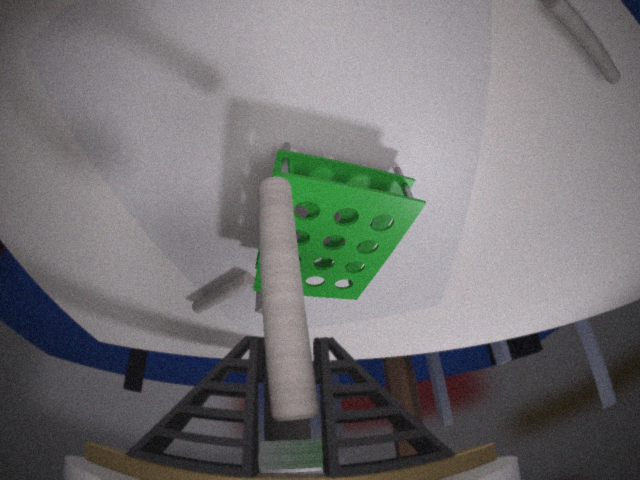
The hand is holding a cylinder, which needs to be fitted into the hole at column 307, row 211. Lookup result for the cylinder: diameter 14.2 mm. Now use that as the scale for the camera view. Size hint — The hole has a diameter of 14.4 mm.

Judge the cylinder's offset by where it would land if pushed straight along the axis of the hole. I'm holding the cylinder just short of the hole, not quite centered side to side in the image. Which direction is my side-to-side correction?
Rightward.
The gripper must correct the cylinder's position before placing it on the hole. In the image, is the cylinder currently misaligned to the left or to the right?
To the left
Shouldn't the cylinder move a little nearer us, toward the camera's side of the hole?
No
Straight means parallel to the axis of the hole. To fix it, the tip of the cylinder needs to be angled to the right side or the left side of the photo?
It needs to be angled to the right side.
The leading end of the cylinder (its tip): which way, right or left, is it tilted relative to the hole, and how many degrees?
Left, 4.9°
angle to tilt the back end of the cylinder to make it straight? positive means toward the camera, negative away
+6.2°
